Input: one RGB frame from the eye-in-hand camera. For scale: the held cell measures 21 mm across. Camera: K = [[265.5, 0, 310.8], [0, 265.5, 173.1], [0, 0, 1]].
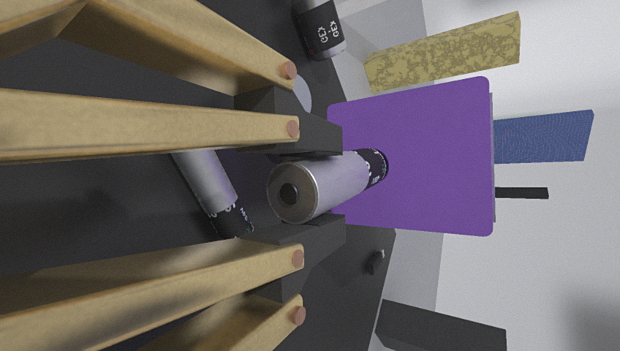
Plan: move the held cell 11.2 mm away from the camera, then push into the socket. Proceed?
No. Swing the held cell's tail end 6° up in the image, pivoting on its tip. Then make that move, and guide it straight in.
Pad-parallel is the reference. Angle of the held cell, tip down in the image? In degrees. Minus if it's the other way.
-6
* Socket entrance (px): [370, 166]
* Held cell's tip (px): [366, 167]
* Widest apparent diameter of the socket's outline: 34 px
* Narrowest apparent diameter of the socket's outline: 32 px
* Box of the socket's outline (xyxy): [355, 149, 387, 183]
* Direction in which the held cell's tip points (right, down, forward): [0.53, -0.14, 0.84]
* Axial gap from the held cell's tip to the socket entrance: 34.0 mm
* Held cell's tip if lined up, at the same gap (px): [348, 167]
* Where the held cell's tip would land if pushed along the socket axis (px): [387, 166]
